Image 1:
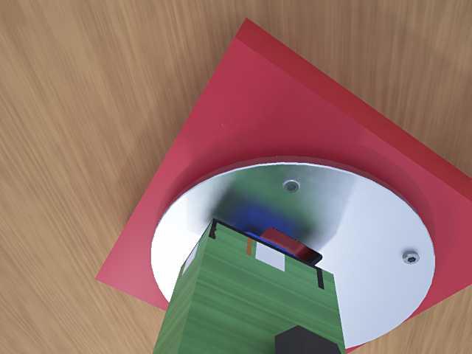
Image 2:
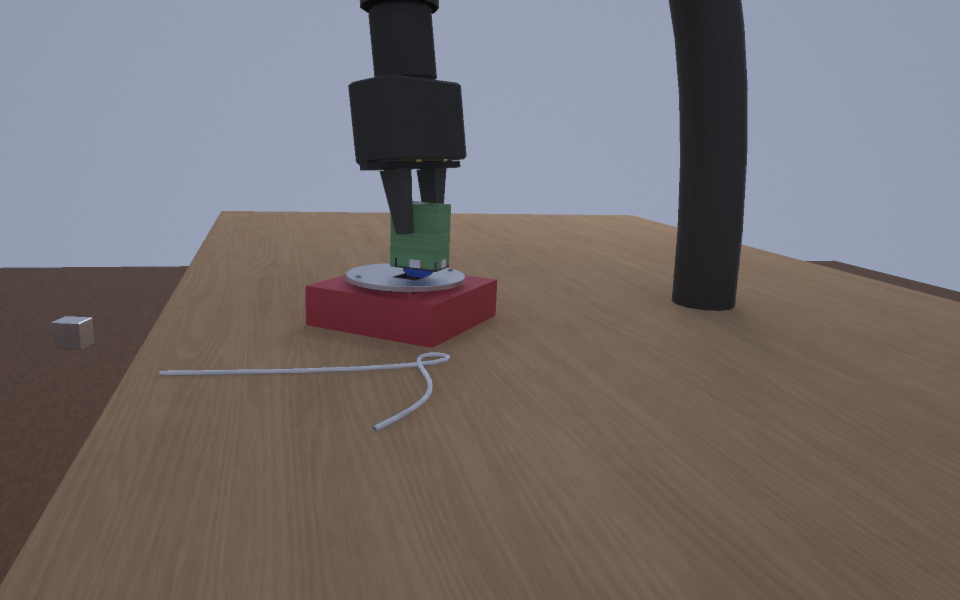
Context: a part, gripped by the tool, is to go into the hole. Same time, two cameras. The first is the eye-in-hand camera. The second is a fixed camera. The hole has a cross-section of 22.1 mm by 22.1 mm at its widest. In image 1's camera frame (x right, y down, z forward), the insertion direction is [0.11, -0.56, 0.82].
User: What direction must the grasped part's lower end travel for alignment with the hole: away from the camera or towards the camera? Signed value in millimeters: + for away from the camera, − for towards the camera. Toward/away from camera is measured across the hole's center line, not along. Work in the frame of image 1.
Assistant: 4.8
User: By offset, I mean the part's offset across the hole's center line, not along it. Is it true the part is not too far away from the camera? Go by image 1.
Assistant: Yes
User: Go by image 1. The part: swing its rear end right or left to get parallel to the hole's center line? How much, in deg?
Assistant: 0.2 degrees right
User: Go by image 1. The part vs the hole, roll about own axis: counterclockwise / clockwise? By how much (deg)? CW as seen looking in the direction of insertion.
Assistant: 4.1 degrees counterclockwise
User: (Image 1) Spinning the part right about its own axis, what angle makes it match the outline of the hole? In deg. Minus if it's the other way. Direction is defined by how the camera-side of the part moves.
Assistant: 4.1
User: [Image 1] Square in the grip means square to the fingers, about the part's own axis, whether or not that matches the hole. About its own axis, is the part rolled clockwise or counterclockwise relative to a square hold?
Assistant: Counterclockwise
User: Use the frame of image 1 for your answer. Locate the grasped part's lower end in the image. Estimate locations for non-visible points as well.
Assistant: [256, 253]
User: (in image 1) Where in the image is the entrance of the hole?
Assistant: [277, 260]
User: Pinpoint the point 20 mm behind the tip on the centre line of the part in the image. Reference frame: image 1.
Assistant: [251, 302]
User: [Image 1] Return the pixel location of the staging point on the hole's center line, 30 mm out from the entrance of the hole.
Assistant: [276, 338]
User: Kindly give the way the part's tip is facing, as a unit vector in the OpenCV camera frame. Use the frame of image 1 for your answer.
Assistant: [0.11, -0.56, 0.82]
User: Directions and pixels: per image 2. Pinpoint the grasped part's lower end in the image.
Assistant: [419, 275]
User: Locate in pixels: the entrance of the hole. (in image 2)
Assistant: [410, 276]
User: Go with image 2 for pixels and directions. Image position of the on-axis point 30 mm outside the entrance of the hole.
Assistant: [410, 242]
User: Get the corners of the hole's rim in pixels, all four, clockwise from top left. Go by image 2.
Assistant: [392, 277], [405, 273], [427, 276], [414, 280]
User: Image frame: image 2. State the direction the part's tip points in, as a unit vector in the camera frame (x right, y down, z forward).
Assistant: [-0.04, 0.97, 0.23]
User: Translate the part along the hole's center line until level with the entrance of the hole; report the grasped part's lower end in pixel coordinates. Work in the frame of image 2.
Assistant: [419, 277]
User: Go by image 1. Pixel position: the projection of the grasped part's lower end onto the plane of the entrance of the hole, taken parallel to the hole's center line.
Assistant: [256, 249]
